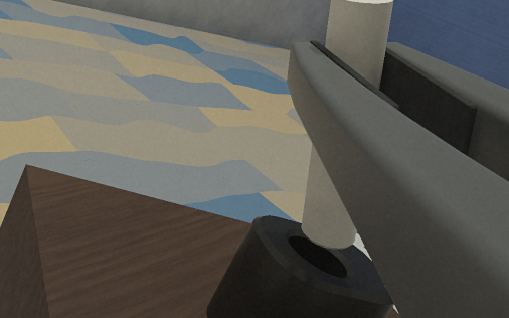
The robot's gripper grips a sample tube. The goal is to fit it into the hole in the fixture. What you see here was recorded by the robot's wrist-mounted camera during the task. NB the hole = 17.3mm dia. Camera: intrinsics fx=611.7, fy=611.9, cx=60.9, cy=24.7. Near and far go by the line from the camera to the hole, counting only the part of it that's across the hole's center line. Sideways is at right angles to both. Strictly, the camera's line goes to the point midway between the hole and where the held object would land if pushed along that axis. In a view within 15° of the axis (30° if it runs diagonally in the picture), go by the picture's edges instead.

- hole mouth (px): (319, 252)
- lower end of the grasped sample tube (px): (327, 235)
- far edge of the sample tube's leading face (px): (331, 223)
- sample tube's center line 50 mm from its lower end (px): (351, 71)
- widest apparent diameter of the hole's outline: 69 px
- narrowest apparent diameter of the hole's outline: 23 px
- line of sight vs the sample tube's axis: 57°
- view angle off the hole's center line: 68°
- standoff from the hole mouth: 0.55 cm
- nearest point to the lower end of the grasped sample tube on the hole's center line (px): (328, 237)
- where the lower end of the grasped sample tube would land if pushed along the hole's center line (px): (318, 250)
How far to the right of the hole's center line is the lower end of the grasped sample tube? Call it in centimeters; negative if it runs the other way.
-0.05
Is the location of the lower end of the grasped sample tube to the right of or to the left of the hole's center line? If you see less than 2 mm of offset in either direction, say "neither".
neither
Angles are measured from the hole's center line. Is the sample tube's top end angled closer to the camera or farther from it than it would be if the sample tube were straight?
It's angled closer to the camera.
